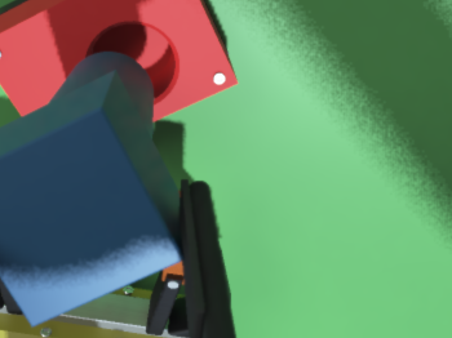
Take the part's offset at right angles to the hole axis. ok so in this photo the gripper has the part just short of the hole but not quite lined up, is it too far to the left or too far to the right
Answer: too far to the left
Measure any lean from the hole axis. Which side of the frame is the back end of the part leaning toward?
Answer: Left
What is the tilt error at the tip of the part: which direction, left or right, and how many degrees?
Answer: Right, 3°
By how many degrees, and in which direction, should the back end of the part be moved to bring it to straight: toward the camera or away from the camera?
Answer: 12°, away from the camera
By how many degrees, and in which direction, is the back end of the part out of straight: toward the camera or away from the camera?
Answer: 12°, toward the camera
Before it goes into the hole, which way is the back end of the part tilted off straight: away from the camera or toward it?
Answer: The back end is tilted 12° toward the camera.
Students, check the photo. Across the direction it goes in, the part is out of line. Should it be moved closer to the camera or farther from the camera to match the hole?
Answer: Closer
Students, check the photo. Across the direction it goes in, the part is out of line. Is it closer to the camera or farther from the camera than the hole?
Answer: Farther
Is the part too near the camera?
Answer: No
